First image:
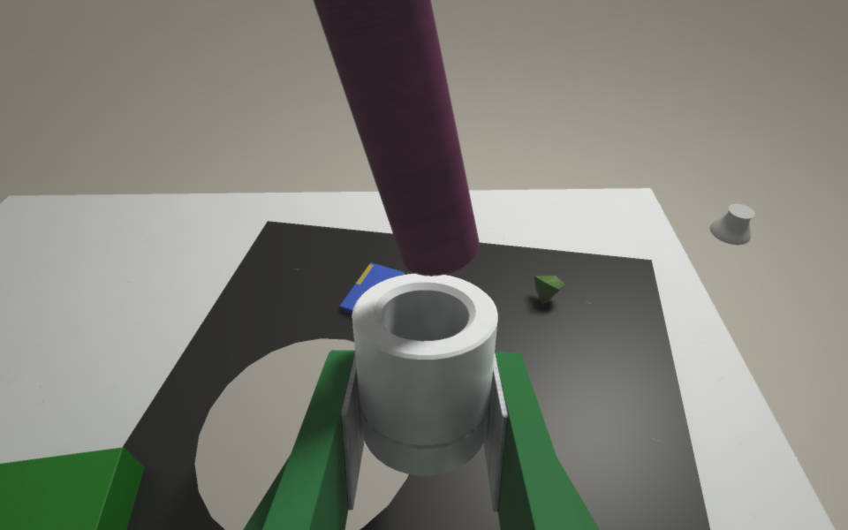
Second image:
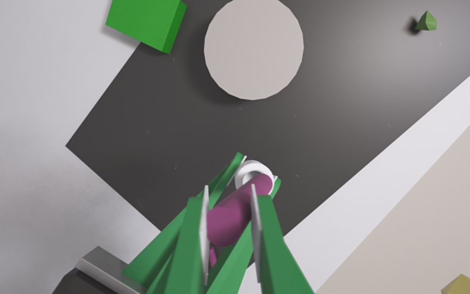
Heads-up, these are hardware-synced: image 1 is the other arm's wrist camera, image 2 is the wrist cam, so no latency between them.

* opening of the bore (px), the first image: (425, 309)
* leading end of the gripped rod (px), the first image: (440, 249)
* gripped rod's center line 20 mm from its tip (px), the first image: (404, 116)
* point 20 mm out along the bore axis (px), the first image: (425, 178)
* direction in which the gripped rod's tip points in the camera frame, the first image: [0.22, 0.74, 0.63]
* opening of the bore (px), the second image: (254, 182)
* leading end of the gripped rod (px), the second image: (262, 183)
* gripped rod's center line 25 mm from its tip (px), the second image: (252, 194)
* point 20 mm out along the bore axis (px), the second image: (258, 189)
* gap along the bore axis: 8.9 mm
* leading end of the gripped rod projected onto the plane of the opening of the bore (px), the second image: (260, 181)
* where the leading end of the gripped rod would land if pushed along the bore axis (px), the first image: (439, 300)

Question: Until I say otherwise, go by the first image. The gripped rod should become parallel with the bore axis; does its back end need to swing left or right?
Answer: right

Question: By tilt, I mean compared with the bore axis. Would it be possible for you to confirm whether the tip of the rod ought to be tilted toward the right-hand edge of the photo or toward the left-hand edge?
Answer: It ought to be tilted toward the left-hand edge.

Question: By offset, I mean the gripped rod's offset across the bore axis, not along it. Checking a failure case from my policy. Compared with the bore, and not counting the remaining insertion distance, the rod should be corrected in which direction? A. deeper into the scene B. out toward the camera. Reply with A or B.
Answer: B

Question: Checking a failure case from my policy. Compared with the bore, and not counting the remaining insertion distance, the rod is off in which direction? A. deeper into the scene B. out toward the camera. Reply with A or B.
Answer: A

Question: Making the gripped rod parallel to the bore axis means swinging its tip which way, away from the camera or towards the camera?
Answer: towards

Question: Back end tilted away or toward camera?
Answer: toward
